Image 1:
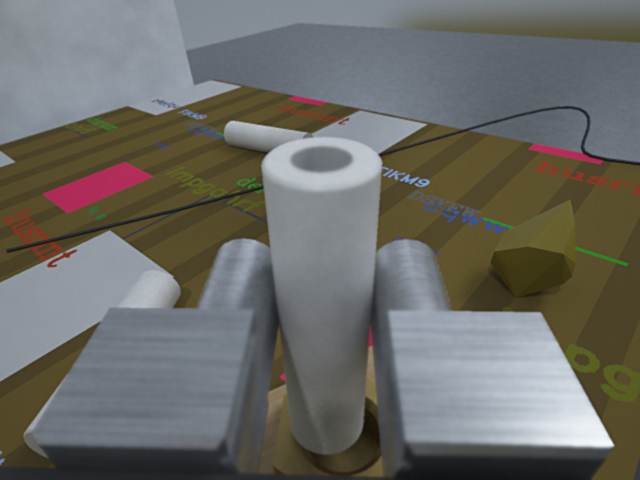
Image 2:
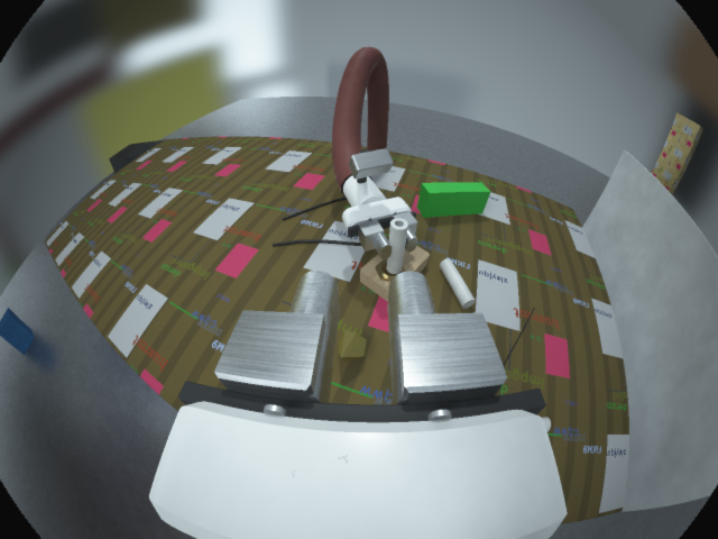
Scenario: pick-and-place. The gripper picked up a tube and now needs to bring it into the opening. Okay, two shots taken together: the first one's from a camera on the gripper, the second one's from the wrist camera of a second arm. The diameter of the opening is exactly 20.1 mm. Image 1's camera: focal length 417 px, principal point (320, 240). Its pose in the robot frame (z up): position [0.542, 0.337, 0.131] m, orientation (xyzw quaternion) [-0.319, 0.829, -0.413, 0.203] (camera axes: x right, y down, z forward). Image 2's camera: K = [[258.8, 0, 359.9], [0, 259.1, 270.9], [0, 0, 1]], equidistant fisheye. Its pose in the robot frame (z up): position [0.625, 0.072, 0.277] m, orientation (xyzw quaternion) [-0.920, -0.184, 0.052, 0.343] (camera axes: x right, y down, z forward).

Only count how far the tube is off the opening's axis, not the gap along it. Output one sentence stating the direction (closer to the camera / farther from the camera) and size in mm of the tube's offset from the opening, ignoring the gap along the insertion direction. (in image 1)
The tube is 2.4 mm farther from the camera.
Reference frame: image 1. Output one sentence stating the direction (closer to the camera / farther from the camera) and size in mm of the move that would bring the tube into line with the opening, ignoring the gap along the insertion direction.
Move it 2.4 mm closer to the camera.
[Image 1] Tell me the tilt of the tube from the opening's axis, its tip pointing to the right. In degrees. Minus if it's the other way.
-3
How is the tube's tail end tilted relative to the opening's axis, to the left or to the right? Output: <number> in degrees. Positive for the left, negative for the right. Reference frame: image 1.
-3
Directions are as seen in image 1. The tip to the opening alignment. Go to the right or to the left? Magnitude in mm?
right, 3.9 mm
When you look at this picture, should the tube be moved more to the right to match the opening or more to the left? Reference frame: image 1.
right
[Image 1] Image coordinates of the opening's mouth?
(342, 429)
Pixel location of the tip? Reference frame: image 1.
(326, 417)
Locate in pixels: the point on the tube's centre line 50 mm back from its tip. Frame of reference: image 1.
(323, 274)
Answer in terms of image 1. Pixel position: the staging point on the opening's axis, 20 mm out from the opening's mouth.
(338, 383)
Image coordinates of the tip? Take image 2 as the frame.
(394, 268)
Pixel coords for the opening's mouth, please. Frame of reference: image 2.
(390, 268)
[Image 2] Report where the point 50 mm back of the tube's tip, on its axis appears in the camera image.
(397, 240)
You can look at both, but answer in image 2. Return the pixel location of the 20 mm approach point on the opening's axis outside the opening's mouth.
(392, 258)
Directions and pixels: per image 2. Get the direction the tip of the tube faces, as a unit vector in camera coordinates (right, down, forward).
[0.02, 0.64, 0.77]
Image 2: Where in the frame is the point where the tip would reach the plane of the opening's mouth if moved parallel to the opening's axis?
(393, 269)
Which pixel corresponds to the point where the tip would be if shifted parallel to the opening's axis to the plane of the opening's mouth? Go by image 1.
(327, 422)
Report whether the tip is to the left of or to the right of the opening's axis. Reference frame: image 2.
right
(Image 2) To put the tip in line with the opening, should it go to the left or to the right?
left
